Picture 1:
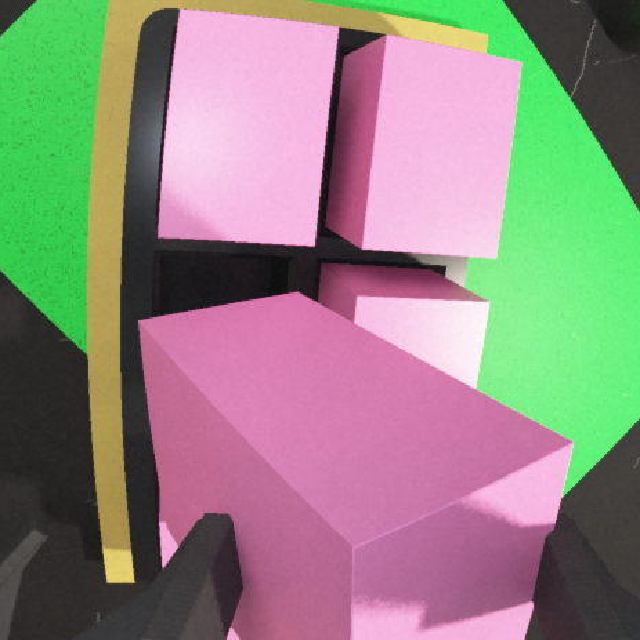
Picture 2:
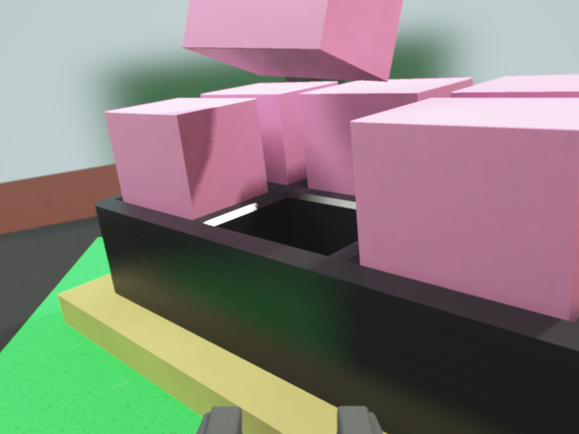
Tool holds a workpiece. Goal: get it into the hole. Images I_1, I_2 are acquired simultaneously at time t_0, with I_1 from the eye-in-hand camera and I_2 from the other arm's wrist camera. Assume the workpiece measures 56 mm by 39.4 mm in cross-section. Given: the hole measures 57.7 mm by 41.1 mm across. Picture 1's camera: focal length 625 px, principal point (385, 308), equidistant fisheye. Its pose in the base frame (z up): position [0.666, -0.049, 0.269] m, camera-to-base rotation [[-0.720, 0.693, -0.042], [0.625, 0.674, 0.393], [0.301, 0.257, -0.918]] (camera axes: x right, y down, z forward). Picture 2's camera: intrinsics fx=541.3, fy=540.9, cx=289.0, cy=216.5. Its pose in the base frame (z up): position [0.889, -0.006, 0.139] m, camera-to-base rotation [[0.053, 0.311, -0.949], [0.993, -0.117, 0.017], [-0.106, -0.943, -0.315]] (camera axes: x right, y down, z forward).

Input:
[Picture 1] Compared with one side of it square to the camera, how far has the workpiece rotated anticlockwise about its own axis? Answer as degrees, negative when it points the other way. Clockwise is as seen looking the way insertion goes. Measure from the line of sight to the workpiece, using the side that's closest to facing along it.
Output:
-34.1
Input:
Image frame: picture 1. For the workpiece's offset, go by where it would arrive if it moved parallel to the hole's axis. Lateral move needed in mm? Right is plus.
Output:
1.2 mm
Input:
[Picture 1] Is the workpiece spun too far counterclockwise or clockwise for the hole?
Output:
Counterclockwise
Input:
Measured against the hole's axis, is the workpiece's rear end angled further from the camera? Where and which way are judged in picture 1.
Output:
yes
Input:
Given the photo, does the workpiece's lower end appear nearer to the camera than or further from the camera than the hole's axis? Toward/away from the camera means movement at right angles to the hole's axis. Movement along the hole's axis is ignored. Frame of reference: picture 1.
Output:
nearer
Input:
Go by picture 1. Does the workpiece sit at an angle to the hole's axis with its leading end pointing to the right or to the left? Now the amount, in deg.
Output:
left, 19.2°
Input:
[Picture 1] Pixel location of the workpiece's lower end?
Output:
(227, 414)
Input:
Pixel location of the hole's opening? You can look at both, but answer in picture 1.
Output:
(220, 347)
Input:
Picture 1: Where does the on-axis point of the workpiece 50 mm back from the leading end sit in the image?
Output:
(341, 528)
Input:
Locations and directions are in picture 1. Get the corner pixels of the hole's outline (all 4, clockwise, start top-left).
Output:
(159, 256), (290, 262), (278, 428), (157, 427)
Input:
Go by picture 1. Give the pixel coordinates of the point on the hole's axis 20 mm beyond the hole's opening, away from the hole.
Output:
(224, 368)
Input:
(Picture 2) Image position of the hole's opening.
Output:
(304, 217)
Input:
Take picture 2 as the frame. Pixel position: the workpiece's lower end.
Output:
(284, 64)
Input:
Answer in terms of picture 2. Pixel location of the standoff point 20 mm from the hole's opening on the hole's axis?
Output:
(298, 163)
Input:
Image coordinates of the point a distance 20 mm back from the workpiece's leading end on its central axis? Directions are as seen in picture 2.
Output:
(294, 2)
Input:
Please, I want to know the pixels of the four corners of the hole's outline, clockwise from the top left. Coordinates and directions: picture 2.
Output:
(210, 222), (287, 192), (404, 212), (327, 252)
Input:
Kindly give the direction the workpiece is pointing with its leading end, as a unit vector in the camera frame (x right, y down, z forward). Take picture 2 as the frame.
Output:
[-0.17, 0.98, 0.10]
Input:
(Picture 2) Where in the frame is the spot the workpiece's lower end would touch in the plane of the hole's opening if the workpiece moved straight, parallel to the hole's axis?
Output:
(300, 218)
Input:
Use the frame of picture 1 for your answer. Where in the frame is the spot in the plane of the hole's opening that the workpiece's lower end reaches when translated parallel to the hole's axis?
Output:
(216, 345)
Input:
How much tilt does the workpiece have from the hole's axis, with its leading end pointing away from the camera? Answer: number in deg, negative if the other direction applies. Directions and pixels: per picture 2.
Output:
-12.7
